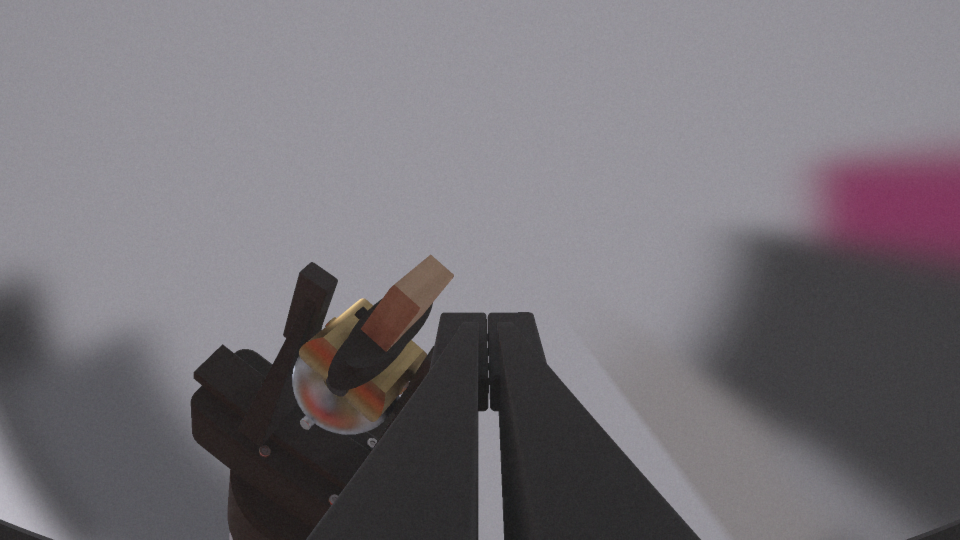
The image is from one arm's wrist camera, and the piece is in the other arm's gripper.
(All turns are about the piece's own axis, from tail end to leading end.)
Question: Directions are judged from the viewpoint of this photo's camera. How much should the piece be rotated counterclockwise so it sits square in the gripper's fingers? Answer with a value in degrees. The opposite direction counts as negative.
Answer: 4
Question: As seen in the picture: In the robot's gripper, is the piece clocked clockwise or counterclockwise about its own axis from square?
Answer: clockwise
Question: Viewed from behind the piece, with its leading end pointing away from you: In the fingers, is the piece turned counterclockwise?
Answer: yes
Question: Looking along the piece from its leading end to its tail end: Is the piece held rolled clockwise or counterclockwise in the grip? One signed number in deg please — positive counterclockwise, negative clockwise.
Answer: -4
